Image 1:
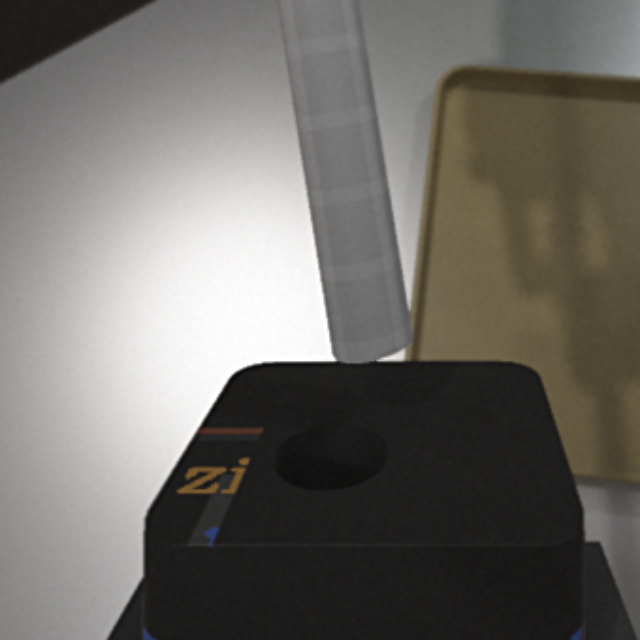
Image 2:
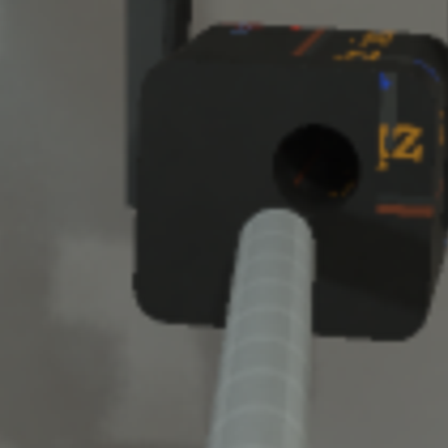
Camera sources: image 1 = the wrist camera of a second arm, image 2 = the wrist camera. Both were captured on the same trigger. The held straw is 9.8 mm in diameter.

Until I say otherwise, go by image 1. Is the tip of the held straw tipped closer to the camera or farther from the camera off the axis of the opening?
closer
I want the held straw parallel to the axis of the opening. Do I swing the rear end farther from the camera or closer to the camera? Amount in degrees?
2° closer
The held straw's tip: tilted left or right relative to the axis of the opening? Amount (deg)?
9° right
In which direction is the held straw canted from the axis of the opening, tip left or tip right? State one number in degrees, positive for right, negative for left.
9
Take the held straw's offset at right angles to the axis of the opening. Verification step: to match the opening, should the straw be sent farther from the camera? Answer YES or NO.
NO
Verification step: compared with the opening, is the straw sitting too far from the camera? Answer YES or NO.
YES
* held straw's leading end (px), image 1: (372, 344)
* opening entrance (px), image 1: (331, 454)
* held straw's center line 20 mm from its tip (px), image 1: (346, 176)
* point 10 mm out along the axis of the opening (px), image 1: (332, 359)
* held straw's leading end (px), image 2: (276, 245)
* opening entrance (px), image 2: (316, 168)
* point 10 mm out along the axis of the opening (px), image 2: (303, 188)
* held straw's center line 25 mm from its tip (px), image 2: (269, 314)
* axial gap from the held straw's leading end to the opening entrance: 8.2 mm
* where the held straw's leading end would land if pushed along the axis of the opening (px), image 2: (287, 227)
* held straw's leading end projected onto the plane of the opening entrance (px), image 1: (372, 414)
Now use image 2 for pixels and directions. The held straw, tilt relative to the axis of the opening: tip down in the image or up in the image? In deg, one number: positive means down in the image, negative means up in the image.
-1
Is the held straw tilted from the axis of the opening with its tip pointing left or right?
left
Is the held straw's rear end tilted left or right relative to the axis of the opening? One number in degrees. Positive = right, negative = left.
9
